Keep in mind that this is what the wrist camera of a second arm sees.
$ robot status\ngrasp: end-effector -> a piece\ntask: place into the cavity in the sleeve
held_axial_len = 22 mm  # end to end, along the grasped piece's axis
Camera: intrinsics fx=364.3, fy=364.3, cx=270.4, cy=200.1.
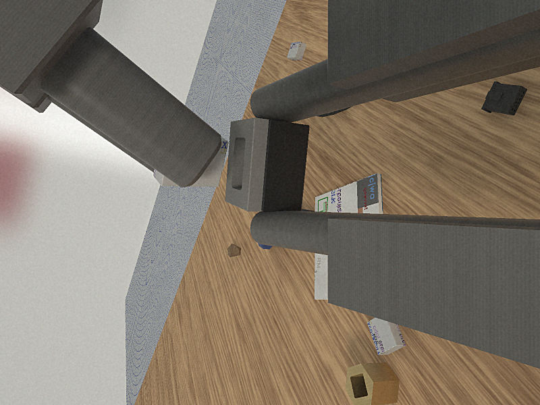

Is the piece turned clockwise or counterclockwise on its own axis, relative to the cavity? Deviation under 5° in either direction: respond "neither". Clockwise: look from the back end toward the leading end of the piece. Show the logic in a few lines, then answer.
Across its leading end, its midline runs from [213, 182] to [223, 137]
Matched to the cavity, that would run from [216, 184] to [219, 136]
So it's rolled about 18° clockwise
=> clockwise
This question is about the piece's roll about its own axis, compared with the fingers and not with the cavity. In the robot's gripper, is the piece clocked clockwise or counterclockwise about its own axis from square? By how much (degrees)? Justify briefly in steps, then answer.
Across its leading end, its midline runs from [213, 182] to [223, 137]
Square in the fingers, that would run from [216, 184] to [219, 136]
So it's rolled about 18° clockwise
=> 18° clockwise
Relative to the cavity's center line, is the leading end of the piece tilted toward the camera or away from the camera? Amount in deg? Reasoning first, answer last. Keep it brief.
Leading end at [218, 160]
10 mm back along its center line: [194, 159]
If it were straight, that would be at [192, 158]
The difference has a component of 1.3 px toward the camera
At about 0.69 px/mm, that's 1.3 / 0.69 = 1.9 mm
Its back end leans asin(1.9 / 10) = 11° that way, so its leading end points away from the camera
=> 11° away
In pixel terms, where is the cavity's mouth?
[238, 163]
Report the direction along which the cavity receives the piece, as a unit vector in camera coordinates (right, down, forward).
[0.89, 0.03, 0.45]
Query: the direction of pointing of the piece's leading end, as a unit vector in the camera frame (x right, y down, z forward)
[0.80, 0.00, 0.60]
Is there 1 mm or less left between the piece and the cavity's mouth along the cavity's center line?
no
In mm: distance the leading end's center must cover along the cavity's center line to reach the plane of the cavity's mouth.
8.3 mm
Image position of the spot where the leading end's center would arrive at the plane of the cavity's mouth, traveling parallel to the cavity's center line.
[238, 162]
